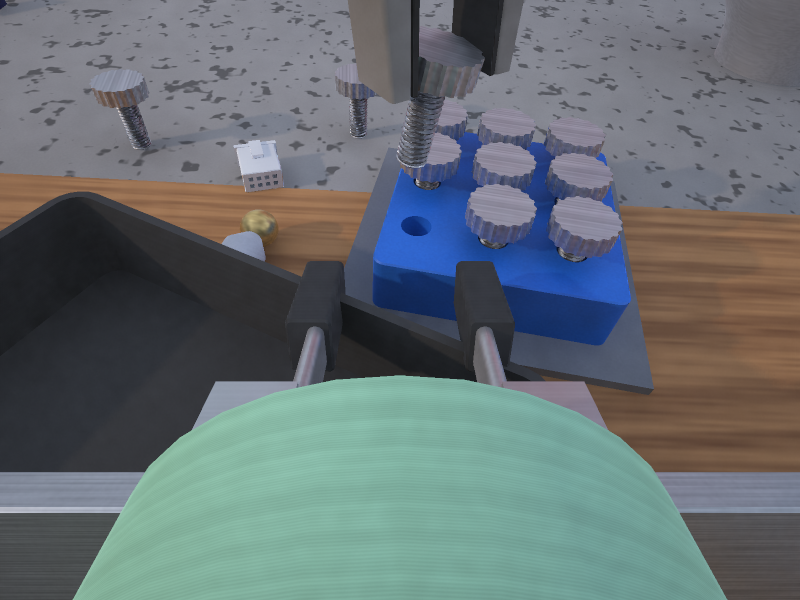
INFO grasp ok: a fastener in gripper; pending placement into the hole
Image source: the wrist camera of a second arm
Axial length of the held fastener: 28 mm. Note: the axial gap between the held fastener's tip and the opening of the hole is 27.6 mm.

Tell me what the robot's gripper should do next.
Swing the fastener's upper end 9° to the left, pivoting on its tip. Shift the fastener 3 mm to the right and 8 mm further from the camera. Then push it straight in.
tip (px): (411, 160)
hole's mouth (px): (416, 225)
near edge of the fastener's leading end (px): (410, 168)
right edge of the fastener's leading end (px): (426, 163)
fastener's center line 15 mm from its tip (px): (425, 103)
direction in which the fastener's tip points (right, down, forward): [-0.21, 0.65, 0.73]
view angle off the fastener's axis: 59°
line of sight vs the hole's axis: 50°
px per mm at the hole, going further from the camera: 2.1
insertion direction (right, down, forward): [-0.06, 0.66, 0.75]
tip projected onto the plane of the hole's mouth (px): (404, 242)
